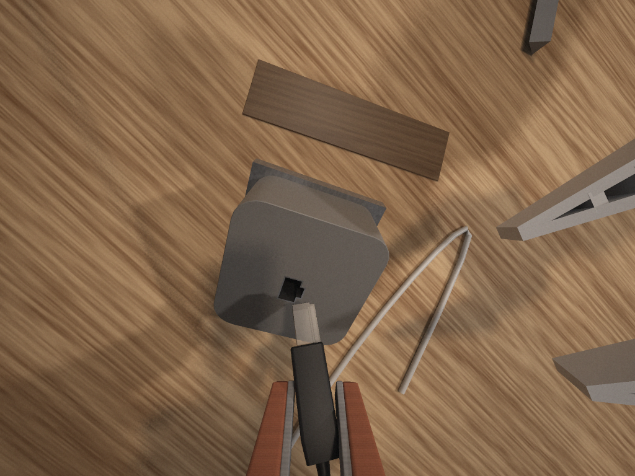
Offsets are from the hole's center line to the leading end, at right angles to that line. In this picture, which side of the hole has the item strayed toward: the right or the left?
It has strayed toward the right.
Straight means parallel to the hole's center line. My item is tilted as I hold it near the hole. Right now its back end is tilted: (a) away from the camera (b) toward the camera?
a
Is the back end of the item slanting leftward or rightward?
It slants rightward.
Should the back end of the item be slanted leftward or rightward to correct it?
It should be slanted leftward.
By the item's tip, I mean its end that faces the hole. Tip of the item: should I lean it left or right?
Right.
